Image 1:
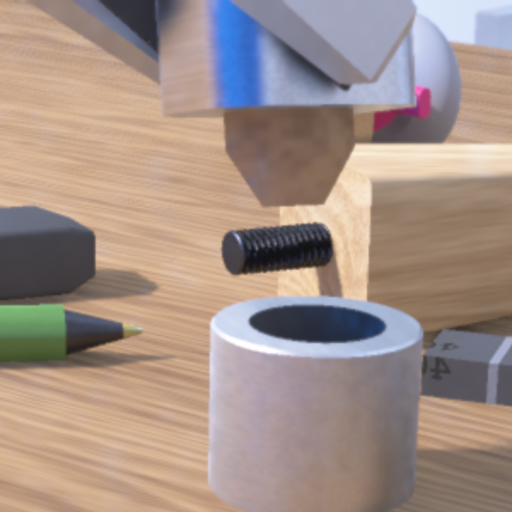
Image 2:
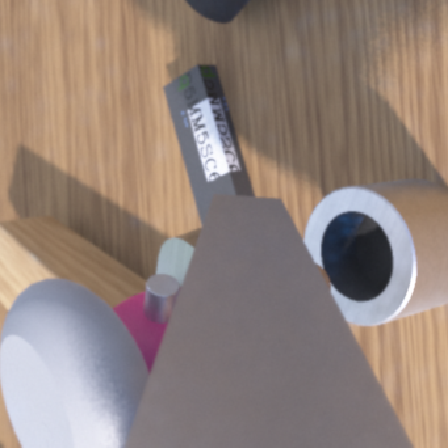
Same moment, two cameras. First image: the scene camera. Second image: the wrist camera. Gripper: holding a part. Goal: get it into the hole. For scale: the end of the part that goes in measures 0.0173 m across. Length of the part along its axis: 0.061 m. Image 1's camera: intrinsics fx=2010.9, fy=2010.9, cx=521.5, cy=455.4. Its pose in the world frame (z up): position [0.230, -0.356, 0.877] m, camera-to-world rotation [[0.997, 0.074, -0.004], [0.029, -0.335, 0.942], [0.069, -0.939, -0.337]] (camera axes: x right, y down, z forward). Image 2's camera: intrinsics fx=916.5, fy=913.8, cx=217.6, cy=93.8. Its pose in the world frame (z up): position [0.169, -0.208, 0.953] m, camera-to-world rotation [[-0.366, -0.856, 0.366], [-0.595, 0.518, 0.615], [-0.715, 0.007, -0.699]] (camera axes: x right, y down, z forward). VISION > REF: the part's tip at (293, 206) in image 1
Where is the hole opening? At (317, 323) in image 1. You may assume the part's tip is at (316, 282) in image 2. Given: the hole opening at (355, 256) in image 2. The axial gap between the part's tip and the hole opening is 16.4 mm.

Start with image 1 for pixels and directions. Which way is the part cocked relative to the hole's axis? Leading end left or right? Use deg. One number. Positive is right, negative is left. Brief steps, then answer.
Leading end at (293, 206)
20 mm back along its center line: (285, 54)
If it were straight, that would be at (298, 56)
The difference has a component of 12.6 px left
At about 7.64 px/mm, that's 12.6 / 7.64 = 1.6 mm
Its rear end leans asin(1.6 / 20) = 5° that way, so its leading end points right
Answer: 5
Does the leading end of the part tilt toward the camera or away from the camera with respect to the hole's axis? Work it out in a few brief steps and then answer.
If it were straight, the part would be seen about 77° from end-on
It's seen about 90° from end-on
Its rear end leans 90 - 77 = 13° away from the camera, so its leading end points toward the camera
Answer: Toward
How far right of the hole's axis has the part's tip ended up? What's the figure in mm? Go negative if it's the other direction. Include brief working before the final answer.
Leading end at (293, 206), hole at (317, 323)
Gap along the axis ≈ 16.4 mm
Pushed straight in, it lands at (289, 323)
Its miss has a component of 27.9 px left
Scale that way ≈ 7.33 px/mm
Offset = 27.9 / 7.33 = 3.8 mm
Answer: -3.8
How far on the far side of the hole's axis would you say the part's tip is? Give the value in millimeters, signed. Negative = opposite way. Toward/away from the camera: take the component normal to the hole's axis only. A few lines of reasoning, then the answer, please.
Image 1: leading end at (293, 206), hole at (317, 323)
Image 2: leading end at (316, 282), hole at (355, 256)
Let g be the gap along the axis, d the offset away from image 1's camera, and s the offset to the right in image 1
s ≈ -3.8 mm
In image 1 it looks 15.6 mm out along the axis: 0.96 g + 0.28 d = 15.6
In image 2 it looks 8.6 mm out along the axis: 0.62 g + 0.73 d + 0.29 s = 8.6
Solving: g = 16.4 mm, d = -0.7 mm
Answer: -0.7
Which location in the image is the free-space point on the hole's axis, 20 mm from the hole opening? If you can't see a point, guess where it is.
(322, 180)
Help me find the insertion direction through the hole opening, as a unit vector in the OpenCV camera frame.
[-0.07, 0.94, 0.34]
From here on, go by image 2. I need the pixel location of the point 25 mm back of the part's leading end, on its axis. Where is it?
(215, 328)
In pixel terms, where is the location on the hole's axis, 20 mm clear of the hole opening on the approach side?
(292, 269)
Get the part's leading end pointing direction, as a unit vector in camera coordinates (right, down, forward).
[0.78, -0.21, 0.59]
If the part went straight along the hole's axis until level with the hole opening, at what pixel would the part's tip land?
(367, 270)
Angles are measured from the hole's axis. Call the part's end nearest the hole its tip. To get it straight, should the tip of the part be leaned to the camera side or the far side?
Lean it 10° to the far side.
